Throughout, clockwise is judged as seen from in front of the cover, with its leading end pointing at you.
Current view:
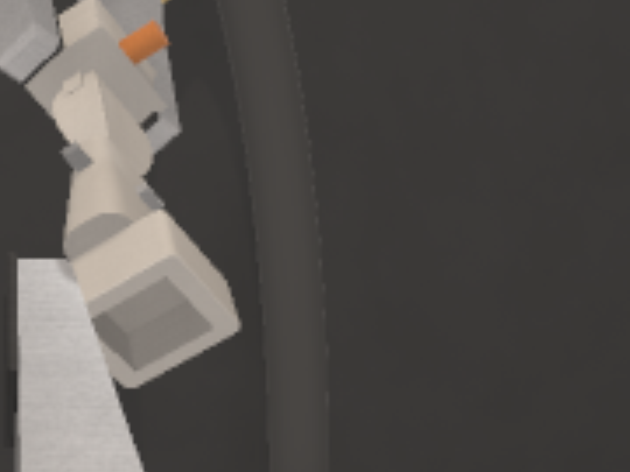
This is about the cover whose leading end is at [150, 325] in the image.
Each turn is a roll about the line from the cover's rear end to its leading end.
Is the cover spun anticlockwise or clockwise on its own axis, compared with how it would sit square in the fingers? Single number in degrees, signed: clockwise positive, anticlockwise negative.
12

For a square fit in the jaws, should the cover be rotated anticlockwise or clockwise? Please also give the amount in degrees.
Anticlockwise, 12 degrees
